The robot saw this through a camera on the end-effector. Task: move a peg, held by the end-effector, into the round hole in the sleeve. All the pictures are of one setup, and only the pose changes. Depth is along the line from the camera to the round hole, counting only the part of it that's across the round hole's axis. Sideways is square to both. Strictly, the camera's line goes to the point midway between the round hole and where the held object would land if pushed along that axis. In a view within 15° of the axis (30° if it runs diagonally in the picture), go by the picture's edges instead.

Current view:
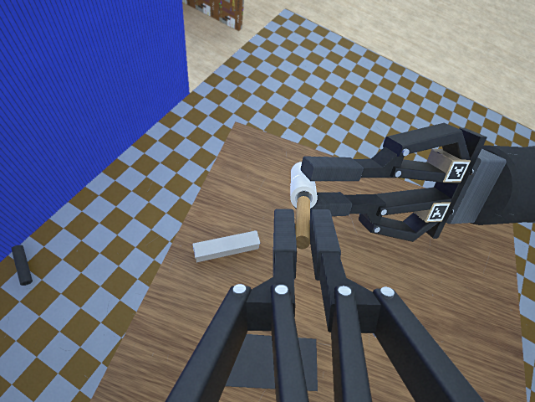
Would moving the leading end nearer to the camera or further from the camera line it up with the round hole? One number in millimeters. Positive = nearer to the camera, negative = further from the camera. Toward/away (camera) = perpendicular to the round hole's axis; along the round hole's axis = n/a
1.5

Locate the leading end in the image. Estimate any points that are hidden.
[303, 202]

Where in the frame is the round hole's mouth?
[303, 198]

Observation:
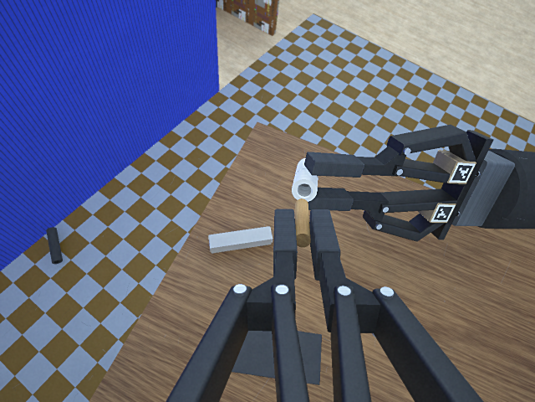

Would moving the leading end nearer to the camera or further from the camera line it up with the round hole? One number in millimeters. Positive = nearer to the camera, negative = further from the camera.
2.2

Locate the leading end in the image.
[301, 204]

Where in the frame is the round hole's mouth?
[304, 190]

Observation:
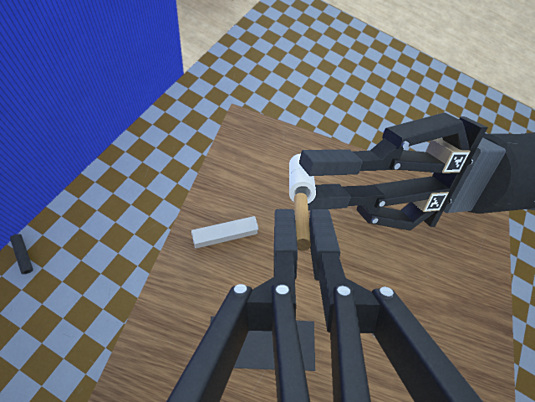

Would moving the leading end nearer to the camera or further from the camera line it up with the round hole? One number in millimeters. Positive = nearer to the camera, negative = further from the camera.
1.8

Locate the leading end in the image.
[300, 198]

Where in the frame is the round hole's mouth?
[302, 193]

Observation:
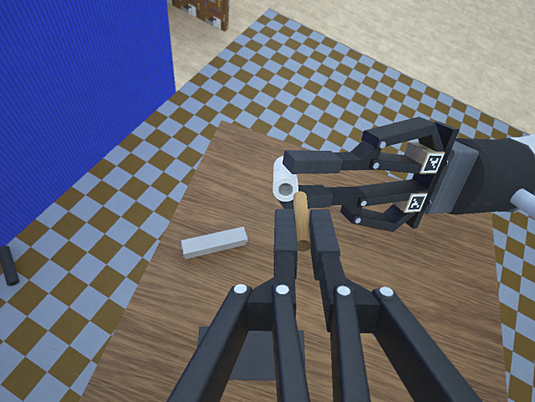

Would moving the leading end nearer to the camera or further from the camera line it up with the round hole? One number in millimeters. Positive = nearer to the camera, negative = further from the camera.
-0.1

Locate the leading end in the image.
[299, 196]

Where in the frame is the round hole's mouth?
[285, 190]

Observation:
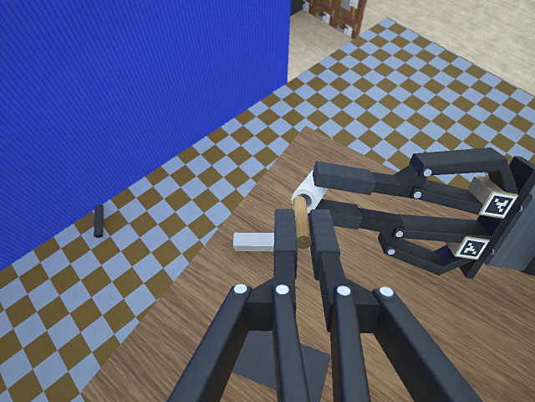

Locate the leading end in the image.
[299, 201]

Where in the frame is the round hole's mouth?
[303, 201]

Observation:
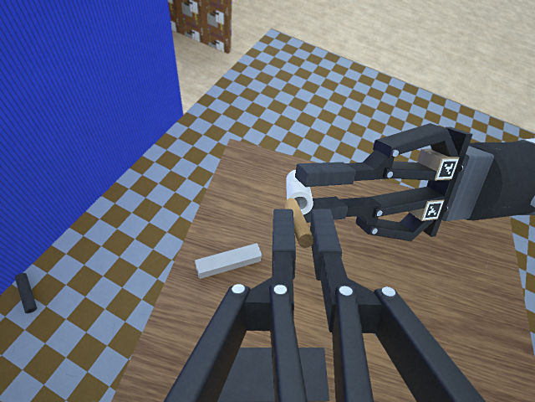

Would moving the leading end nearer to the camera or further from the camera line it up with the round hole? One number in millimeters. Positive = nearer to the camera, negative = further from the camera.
-3.1

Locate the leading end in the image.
[290, 204]

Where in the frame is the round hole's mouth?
[300, 203]
